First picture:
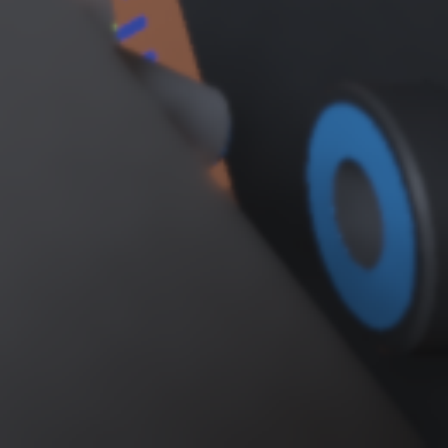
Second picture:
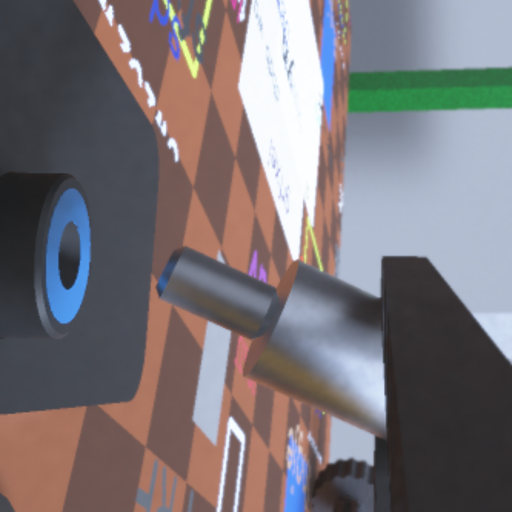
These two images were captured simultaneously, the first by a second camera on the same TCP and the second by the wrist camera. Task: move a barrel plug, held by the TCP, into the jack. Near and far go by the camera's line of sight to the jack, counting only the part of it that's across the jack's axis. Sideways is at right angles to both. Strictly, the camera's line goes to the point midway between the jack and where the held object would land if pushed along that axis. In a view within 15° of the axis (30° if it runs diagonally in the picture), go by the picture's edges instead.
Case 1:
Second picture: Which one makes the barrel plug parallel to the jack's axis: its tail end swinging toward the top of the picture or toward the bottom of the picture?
up
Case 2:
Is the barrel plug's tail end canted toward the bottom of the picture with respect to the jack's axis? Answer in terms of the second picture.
yes
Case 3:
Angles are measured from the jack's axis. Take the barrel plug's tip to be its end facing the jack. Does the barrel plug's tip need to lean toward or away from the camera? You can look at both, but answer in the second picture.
It needs to lean away from the camera.
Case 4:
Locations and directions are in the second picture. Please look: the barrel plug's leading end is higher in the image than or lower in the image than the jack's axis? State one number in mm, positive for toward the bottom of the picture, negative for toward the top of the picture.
+1.0
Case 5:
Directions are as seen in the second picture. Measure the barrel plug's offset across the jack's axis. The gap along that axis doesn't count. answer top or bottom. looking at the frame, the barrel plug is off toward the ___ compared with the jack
bottom
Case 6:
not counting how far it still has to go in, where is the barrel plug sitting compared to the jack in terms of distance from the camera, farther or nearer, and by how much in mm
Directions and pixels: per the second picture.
farther, 4.1 mm
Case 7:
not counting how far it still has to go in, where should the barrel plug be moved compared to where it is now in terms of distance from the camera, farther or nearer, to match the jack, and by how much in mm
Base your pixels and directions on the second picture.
nearer, 4.1 mm
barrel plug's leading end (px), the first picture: [210, 137]
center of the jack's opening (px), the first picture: [357, 212]
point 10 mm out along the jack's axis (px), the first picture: [188, 210]
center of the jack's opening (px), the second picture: [69, 255]
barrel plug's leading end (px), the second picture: [164, 268]
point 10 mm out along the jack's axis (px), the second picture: [182, 257]
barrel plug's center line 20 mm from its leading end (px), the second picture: [353, 355]
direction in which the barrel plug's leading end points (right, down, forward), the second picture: [-0.89, -0.44, -0.12]
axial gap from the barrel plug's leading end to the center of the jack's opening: 7.7 mm
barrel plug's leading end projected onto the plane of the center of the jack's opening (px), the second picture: [83, 267]
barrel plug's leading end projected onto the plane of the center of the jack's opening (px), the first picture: [335, 139]
